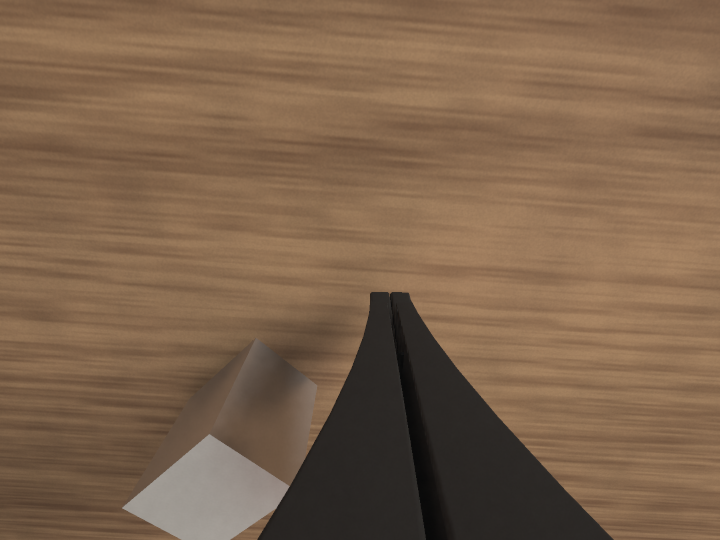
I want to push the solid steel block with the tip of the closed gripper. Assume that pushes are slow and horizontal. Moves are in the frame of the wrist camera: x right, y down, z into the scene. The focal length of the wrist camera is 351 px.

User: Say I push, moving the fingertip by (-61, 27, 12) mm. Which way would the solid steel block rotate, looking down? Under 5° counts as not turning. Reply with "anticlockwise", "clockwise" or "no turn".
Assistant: anticlockwise

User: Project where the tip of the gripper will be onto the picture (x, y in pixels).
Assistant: (226, 383)

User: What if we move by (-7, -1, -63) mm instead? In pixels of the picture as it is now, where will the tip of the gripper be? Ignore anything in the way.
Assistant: (375, 360)

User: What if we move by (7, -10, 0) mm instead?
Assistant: (407, 287)

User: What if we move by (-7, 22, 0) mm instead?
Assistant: (368, 378)

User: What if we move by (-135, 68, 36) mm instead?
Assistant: (82, 455)

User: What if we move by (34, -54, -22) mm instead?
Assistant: (515, 135)
